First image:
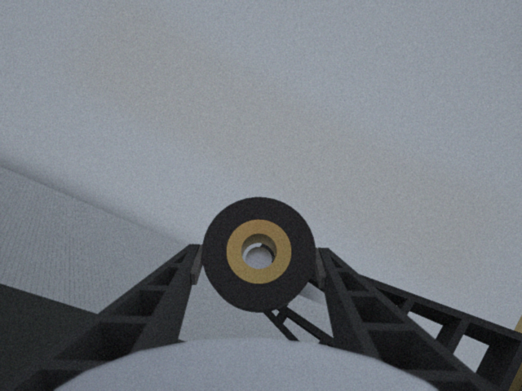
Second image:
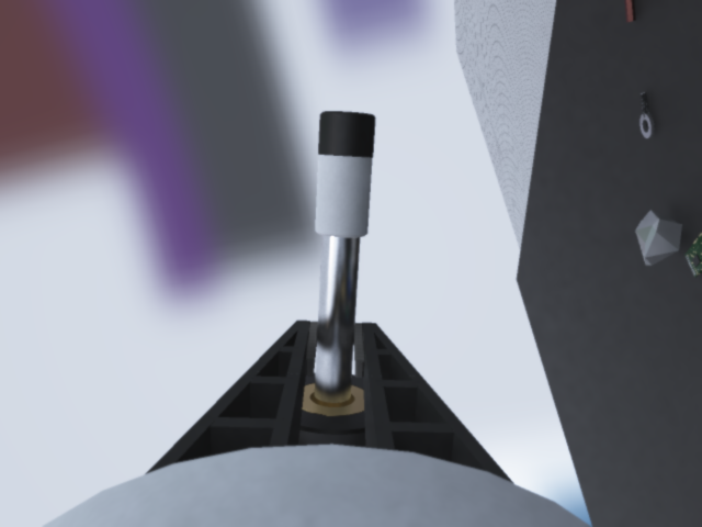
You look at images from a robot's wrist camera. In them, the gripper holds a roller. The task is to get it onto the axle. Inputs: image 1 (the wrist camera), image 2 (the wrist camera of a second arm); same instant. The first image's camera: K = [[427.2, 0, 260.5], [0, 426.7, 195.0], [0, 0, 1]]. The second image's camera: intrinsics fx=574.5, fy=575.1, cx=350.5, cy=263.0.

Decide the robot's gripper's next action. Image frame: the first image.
It's lined up and straight, so guide it straight on.
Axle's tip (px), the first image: (258, 259)
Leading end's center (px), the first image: (258, 259)
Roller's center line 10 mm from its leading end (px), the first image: (258, 253)
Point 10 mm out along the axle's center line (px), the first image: (258, 254)
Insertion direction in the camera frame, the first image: [-0.01, 0.33, 0.95]
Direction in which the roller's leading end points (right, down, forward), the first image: [-0.01, 0.33, 0.95]
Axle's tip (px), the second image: (332, 395)
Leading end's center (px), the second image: (332, 397)
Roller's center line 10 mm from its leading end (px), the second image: (330, 432)
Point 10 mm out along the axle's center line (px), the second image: (330, 429)
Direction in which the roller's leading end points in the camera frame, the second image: [0.06, -0.98, -0.18]
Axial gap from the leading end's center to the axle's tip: 1 mm
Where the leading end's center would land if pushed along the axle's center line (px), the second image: (332, 395)
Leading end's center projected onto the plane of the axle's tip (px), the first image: (258, 259)
